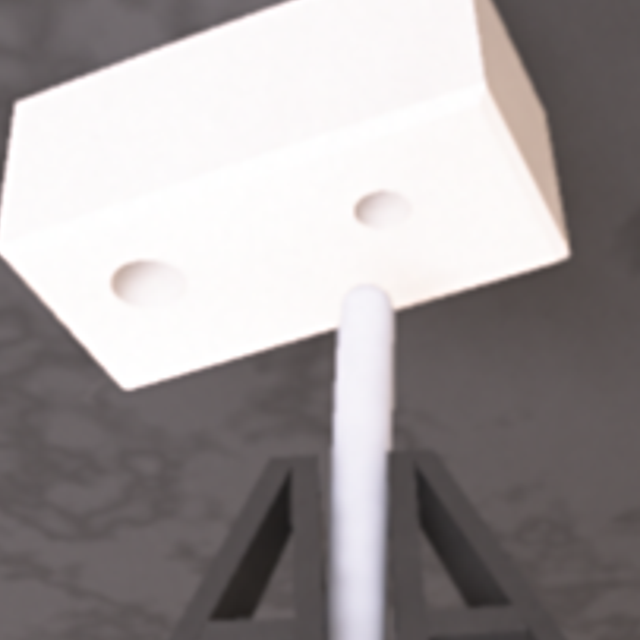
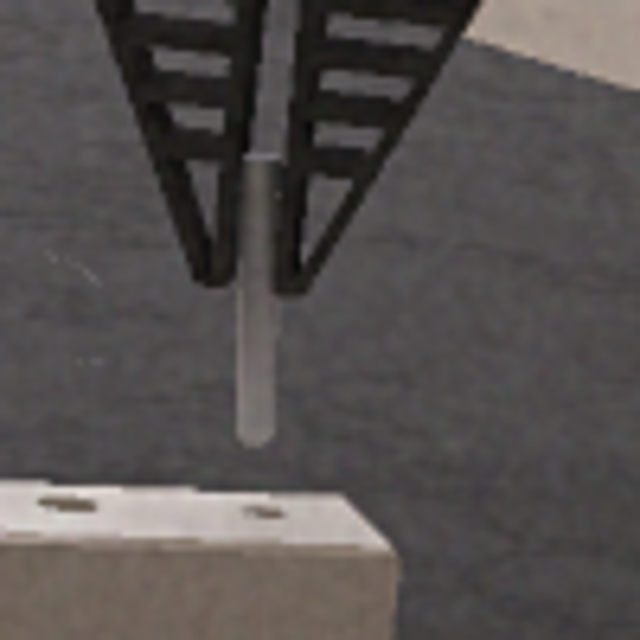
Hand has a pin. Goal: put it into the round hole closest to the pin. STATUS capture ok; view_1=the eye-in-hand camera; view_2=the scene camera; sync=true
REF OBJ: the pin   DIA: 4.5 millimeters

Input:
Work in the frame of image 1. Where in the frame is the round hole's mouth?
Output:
(382, 210)

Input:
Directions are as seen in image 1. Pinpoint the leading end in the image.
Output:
(367, 288)

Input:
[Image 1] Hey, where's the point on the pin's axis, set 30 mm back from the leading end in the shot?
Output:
(356, 612)

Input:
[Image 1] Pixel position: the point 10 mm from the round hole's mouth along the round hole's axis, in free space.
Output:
(389, 299)

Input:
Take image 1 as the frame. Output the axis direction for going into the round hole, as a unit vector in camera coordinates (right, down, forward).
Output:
[-0.04, -0.76, 0.64]

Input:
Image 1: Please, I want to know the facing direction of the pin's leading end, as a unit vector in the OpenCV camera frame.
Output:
[0.04, -0.79, 0.61]

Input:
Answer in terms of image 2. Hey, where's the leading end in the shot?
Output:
(254, 446)

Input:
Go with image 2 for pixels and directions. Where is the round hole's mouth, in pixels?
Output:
(263, 512)

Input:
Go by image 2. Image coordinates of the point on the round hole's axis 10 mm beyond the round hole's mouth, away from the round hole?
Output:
(272, 428)

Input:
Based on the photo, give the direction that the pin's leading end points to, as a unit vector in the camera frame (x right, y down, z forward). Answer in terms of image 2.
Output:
[-0.02, 0.97, 0.26]

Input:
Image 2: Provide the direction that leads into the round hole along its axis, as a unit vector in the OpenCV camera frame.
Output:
[-0.11, 0.97, 0.23]

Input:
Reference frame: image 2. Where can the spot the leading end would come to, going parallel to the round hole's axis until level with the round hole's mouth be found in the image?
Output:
(247, 512)

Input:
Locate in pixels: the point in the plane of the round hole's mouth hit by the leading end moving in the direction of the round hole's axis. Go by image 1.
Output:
(363, 219)

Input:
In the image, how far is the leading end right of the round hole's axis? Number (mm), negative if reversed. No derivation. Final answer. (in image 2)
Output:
-1.8

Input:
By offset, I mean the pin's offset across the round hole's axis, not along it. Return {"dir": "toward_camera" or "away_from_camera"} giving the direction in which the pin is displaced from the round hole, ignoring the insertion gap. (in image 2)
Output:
{"dir": "toward_camera"}

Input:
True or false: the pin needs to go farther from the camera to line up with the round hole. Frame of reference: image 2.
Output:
True

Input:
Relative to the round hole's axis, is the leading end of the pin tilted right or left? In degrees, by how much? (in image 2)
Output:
Right, 5 degrees

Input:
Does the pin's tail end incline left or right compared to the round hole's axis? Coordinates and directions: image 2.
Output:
Left

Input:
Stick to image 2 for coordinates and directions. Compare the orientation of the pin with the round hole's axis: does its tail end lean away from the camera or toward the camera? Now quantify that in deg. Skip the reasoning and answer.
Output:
Toward, 2 degrees

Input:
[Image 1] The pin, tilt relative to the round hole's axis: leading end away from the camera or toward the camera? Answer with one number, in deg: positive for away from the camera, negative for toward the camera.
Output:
-2

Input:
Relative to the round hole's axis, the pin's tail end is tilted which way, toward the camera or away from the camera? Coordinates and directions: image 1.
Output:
Away
